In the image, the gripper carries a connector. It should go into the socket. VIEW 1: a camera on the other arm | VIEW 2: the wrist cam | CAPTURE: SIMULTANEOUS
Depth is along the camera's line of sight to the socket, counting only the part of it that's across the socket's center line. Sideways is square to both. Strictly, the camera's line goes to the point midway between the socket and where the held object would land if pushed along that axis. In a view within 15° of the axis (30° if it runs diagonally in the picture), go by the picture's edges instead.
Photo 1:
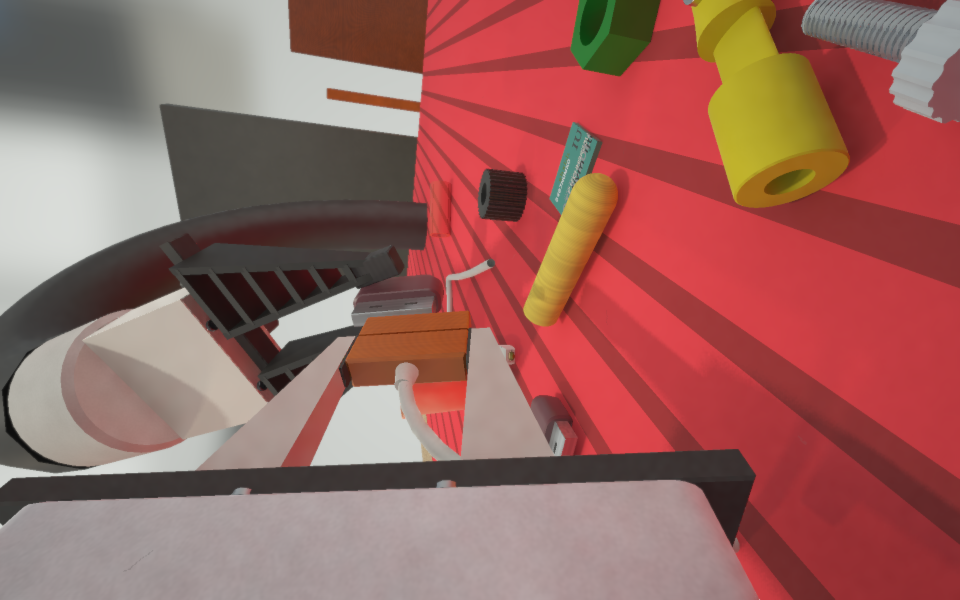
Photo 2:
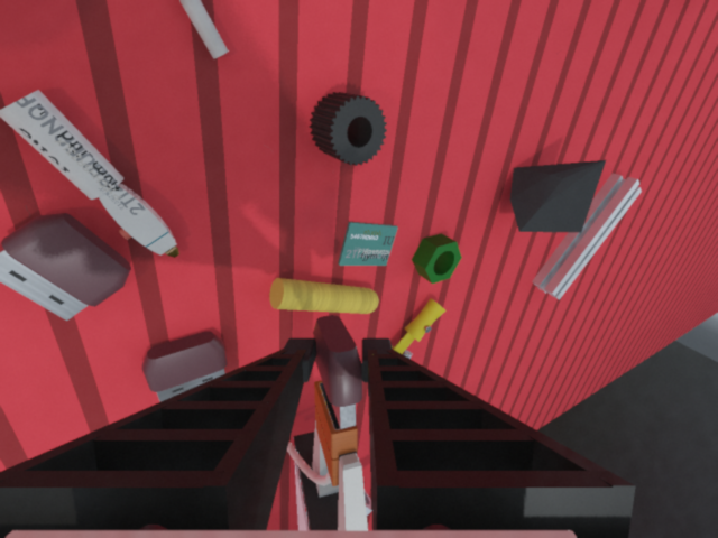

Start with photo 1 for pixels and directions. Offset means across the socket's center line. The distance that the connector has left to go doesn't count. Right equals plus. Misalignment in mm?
-9.9 mm

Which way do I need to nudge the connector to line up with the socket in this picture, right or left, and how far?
Right, 9.9 mm

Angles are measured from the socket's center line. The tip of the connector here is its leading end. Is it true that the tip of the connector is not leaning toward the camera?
No

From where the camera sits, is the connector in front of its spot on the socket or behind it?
behind
